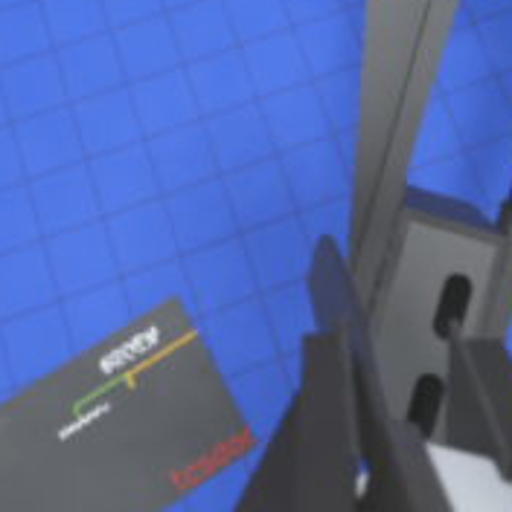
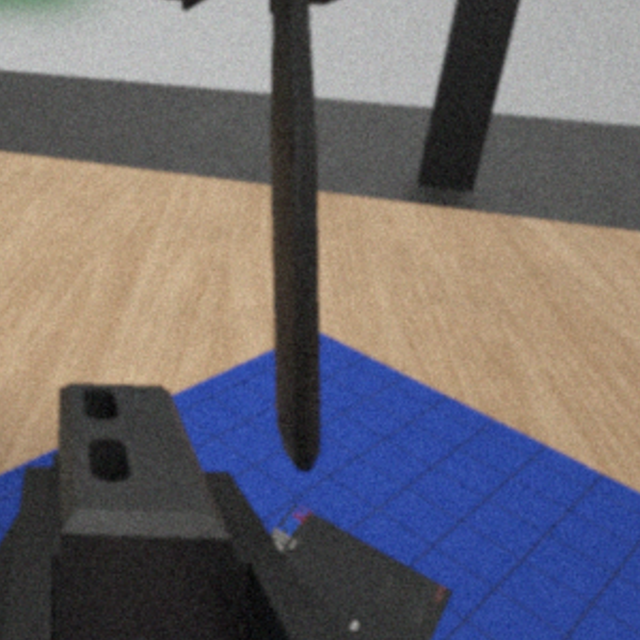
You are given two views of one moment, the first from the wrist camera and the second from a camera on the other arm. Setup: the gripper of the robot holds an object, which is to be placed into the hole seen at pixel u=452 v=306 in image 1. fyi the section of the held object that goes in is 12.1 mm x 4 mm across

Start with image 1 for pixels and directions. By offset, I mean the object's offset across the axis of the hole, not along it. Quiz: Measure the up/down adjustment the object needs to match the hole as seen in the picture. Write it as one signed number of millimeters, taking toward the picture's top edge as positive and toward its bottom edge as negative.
-10.3 mm
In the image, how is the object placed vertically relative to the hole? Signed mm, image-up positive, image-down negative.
+10.3 mm
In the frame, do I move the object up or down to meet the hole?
down
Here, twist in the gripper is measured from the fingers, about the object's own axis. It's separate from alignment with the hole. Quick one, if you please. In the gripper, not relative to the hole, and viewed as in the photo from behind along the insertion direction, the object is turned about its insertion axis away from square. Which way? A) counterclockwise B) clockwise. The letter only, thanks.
B
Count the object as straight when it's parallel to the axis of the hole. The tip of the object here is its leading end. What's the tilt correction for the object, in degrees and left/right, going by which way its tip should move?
5° right
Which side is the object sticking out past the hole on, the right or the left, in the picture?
left
